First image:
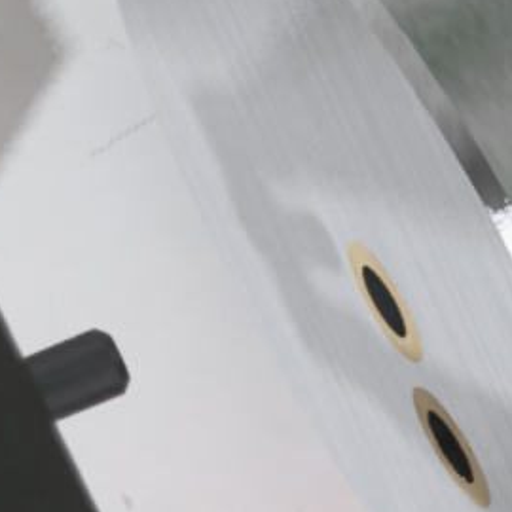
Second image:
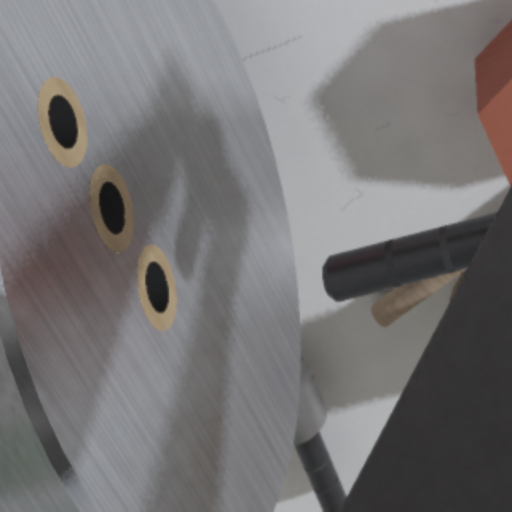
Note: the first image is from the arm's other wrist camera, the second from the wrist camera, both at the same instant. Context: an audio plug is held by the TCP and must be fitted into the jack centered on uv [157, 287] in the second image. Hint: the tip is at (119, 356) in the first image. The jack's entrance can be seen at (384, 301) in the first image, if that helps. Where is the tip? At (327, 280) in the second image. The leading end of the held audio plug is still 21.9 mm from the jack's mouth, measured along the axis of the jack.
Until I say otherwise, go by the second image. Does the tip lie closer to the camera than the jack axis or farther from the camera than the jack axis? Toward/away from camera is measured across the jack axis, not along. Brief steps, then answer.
The second image: tip at (327, 280), jack at (157, 287)
The first image: tip at (119, 356), jack at (384, 301)
Let g be the gap along the axis, d the offset away from the second image's camera, and s the offset downward in the second image
s ≈ 5.5 mm
In the second image it looks 21.0 mm out along the axis: 0.92 g + 0.4 d - 0.01 s = 21.0
In the first image it looks -4.9 mm across the axis (down is positive): -0.84 d - 0.54 s = -4.9
Solving: g = 21.9 mm, d = 2.3 mm
So: Farther
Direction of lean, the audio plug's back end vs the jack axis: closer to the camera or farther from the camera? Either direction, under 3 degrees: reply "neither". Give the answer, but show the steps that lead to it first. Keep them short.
If it were straight, the audio plug would be seen about 73° from end-on
It's seen about 75° from end-on
Its back end leans 75 - 73 = 2° farther from the camera, so its tip points closer to the camera
So: neither
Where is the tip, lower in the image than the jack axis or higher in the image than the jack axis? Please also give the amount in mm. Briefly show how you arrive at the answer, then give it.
Tip at (327, 280), jack at (157, 287)
Gap along the axis ≈ 21.9 mm
Pushed straight in, it lands at (171, 326)
Its miss has a component of 41.6 px down in the image
Scale that way ≈ 7.6 px/mm
Offset = 41.6 / 7.6 = 5.5 mm
So: Lower, 5.5 mm
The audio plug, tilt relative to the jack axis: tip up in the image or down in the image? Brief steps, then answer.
Tip at (327, 280)
20 mm back along its center line: (469, 243)
If it were straight, that would be at (468, 239)
The difference has a component of 4.5 px down in the image
At about 7.52 px/mm, that's 4.5 / 7.52 = 0.6 mm
Its back end leans asin(0.6 / 20) = 2° that way, so its tip points up in the image
So: Up
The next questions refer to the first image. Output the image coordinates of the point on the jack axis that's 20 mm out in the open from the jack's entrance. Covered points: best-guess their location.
(164, 399)
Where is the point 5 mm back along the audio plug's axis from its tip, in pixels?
(65, 378)
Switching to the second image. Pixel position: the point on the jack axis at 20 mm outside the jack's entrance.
(300, 245)
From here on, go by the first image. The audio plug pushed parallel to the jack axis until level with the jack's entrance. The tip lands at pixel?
(364, 245)
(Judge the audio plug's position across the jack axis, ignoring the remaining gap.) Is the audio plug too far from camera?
No
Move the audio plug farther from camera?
Yes
